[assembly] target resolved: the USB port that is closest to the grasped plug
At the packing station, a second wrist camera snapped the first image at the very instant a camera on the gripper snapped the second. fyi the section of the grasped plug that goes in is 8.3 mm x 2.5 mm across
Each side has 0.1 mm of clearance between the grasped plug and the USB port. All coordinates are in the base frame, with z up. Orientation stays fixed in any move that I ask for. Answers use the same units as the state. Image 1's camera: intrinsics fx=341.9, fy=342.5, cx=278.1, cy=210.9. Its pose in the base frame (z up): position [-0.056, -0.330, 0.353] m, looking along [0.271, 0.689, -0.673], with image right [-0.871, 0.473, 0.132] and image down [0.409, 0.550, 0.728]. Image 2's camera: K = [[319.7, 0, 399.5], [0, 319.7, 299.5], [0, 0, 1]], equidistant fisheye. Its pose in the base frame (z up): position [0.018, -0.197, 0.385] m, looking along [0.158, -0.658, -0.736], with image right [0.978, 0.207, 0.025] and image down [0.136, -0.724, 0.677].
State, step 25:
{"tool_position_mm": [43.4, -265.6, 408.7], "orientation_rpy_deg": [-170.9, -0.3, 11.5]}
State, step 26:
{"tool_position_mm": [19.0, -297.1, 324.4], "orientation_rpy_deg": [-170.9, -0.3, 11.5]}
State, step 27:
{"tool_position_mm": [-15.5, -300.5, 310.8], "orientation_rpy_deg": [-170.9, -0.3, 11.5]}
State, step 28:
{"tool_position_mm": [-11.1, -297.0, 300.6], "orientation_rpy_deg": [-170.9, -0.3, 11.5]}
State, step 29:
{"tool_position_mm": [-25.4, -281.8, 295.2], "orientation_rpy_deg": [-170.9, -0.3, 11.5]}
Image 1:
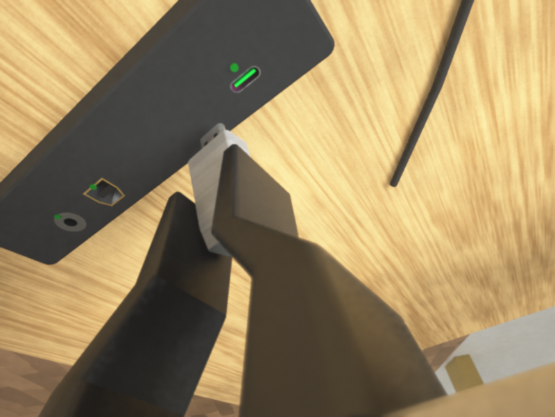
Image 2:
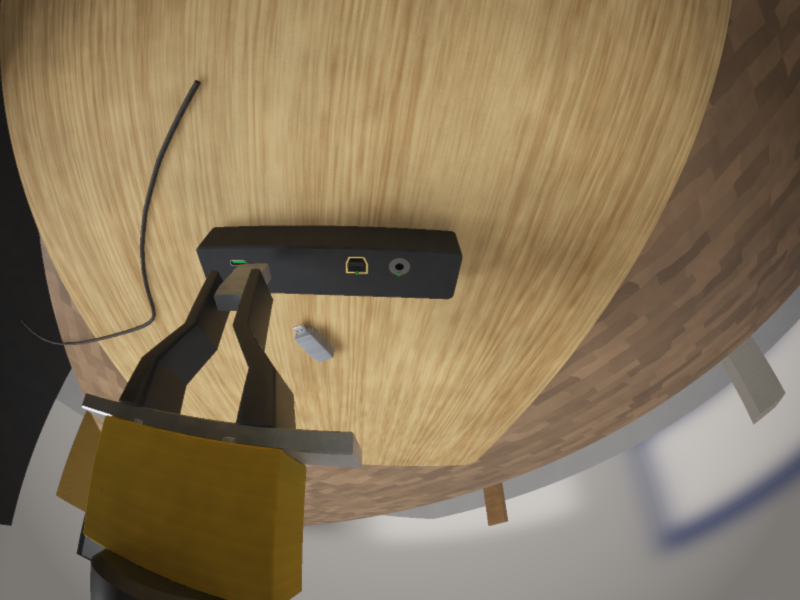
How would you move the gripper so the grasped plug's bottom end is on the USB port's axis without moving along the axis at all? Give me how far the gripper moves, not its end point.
[-14.3, -5.2, 0.0]

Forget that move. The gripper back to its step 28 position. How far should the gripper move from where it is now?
[14.3, -15.2, 5.4]

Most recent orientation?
[-170.9, -0.3, 11.5]
